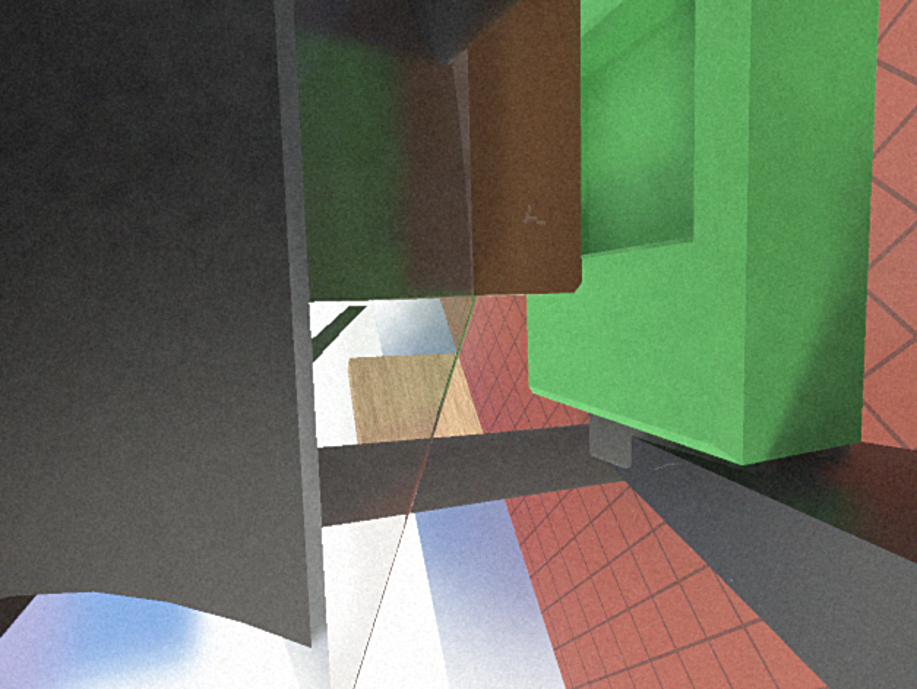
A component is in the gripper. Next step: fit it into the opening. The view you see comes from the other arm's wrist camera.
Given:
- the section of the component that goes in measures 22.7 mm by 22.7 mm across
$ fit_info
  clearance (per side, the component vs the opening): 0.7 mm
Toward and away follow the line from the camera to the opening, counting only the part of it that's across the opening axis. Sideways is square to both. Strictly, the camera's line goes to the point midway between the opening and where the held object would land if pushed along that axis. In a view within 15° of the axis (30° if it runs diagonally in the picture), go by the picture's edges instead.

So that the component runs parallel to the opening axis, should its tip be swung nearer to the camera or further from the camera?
nearer
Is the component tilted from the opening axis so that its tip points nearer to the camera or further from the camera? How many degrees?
10° further
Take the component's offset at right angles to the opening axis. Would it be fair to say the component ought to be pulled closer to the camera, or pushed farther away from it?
pushed
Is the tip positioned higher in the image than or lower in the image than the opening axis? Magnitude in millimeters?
1.4 mm lower
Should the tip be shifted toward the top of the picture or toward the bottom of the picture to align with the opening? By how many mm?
1.4 mm up
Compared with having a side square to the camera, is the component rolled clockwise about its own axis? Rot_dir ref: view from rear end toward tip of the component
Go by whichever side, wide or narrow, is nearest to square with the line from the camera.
no
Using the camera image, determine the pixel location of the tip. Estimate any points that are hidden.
[474, 143]
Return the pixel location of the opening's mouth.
[600, 136]
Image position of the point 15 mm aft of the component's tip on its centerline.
[260, 109]
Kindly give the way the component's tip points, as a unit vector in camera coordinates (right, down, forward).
[0.87, -0.07, 0.50]
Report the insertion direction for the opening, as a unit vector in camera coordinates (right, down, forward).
[0.94, -0.07, 0.33]
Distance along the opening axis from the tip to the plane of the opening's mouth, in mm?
19.1 mm
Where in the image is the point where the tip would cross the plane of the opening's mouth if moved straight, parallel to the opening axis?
[677, 158]
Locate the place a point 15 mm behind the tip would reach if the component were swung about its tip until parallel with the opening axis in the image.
[257, 127]
